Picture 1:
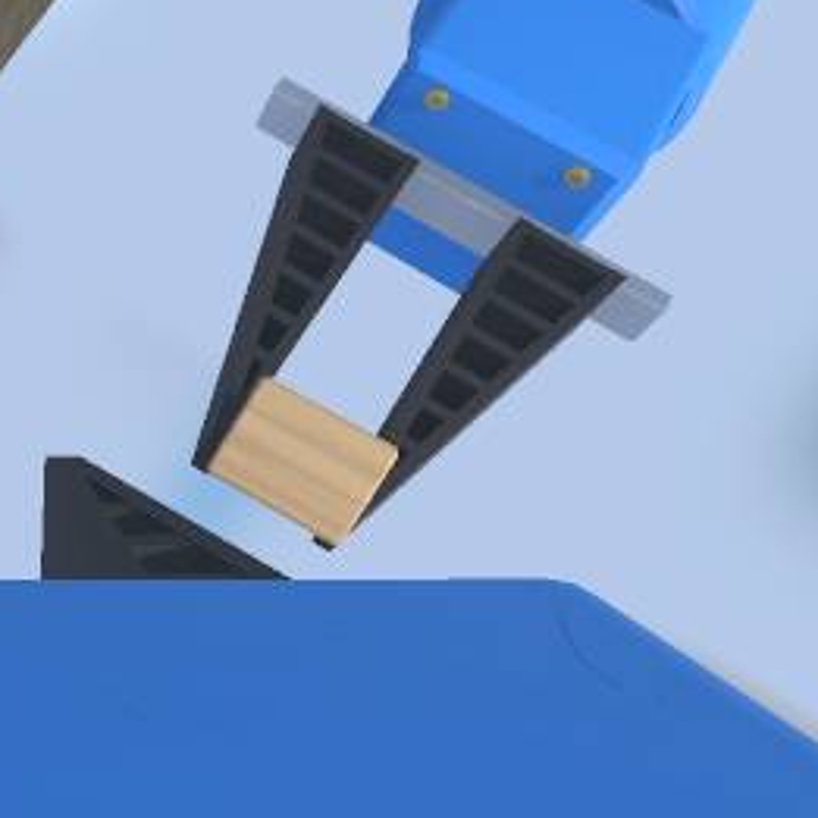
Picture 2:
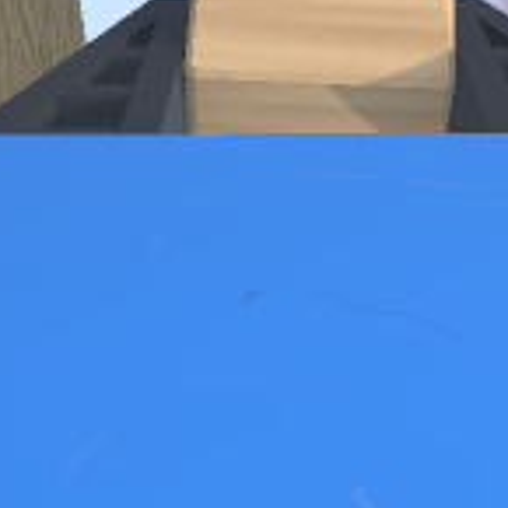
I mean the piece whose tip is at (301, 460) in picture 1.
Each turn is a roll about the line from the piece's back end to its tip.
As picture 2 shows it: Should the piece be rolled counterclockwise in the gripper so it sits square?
Yes
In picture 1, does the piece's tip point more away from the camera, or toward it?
Toward
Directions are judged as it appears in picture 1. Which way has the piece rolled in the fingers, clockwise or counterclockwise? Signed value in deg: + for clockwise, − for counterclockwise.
-2
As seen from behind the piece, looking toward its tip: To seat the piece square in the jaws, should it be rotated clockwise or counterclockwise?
Counterclockwise
